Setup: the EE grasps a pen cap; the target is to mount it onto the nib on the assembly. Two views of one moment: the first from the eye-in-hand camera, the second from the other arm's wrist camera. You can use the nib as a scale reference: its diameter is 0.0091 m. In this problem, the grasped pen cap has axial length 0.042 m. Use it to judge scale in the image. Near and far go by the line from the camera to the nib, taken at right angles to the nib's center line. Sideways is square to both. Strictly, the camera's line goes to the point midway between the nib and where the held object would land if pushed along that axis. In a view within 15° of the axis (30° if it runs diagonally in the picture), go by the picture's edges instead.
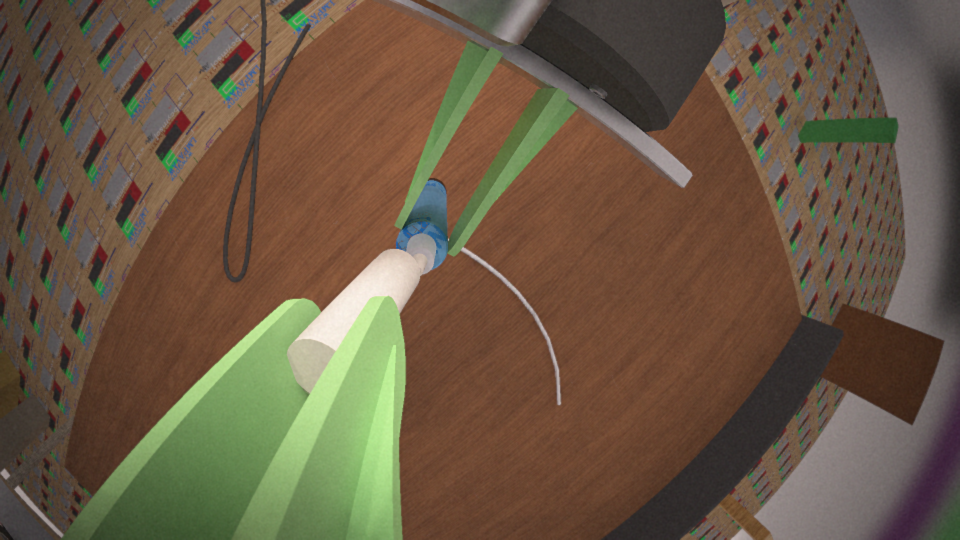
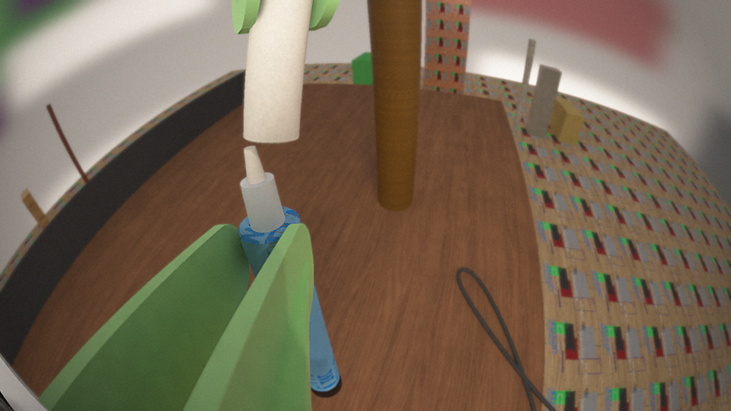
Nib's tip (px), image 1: (417, 271)
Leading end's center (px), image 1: (397, 271)
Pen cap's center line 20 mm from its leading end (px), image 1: (367, 308)
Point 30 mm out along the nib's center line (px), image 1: (407, 333)
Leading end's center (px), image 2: (271, 137)
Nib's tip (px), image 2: (249, 147)
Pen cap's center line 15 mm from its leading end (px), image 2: (275, 69)
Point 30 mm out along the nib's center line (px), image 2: (230, 12)
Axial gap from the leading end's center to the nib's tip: 1.3 mm
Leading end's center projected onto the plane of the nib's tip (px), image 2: (272, 142)
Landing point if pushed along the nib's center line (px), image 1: (397, 269)
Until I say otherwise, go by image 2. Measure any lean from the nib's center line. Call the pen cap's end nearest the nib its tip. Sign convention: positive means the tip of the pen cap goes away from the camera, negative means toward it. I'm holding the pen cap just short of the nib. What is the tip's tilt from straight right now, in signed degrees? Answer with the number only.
-2
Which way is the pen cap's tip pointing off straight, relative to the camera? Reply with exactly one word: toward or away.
toward
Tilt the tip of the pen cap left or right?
Right
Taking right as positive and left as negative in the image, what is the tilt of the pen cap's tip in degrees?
-11°
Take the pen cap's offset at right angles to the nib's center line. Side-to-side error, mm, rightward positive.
5.2 mm
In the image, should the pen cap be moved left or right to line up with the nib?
Left
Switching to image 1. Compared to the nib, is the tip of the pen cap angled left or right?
Right.
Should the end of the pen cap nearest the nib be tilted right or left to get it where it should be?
left
